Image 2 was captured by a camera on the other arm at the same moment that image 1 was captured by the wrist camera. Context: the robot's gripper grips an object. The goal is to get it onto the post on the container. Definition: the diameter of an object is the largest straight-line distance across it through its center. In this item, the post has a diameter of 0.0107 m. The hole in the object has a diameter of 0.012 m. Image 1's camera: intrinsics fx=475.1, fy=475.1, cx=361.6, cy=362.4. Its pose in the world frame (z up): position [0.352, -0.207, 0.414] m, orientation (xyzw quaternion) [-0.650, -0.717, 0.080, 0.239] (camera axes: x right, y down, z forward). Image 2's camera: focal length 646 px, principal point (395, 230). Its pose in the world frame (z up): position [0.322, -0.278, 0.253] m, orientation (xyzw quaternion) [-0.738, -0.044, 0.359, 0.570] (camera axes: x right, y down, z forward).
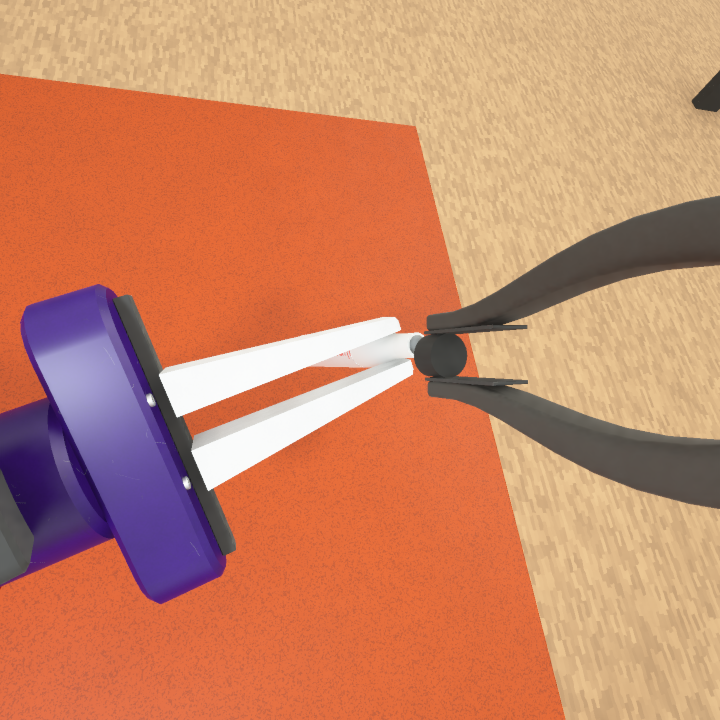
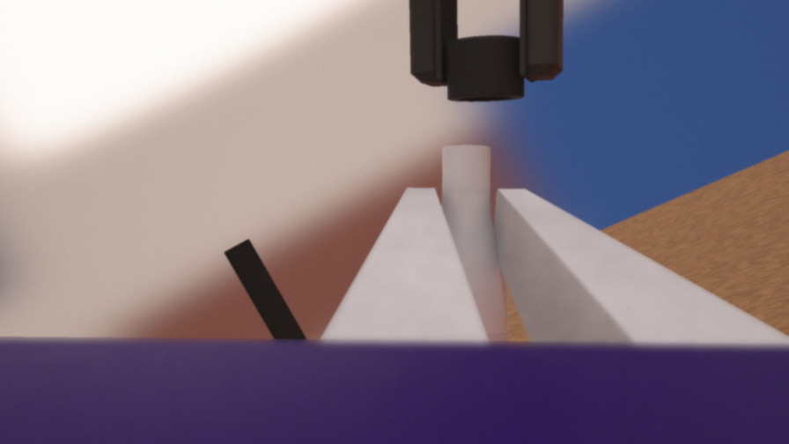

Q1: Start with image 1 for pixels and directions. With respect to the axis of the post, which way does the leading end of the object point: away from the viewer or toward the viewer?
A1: away

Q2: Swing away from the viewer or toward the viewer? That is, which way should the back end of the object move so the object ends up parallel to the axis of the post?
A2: away

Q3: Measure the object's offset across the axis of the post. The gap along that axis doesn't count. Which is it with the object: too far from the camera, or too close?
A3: Too close to the camera, 1 mm.

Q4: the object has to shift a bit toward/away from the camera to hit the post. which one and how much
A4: away, 1 mm

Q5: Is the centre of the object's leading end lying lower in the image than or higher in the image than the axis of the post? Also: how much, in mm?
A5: 4 mm lower

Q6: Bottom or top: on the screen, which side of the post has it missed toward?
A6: bottom
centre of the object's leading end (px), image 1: (431, 355)
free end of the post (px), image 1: (417, 345)
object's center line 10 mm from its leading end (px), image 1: (445, 355)
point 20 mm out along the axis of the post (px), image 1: (449, 343)
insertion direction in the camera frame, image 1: [-0.52, 0.00, 0.85]
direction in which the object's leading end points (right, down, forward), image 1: [-0.43, -0.01, 0.90]
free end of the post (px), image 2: (466, 147)
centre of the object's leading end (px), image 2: (485, 98)
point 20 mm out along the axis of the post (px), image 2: (467, 58)
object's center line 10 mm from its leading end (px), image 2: (485, 52)
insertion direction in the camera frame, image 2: [-0.01, 1.00, 0.02]
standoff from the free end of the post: 10 mm
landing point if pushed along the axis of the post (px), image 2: (484, 146)
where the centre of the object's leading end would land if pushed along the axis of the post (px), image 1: (415, 355)
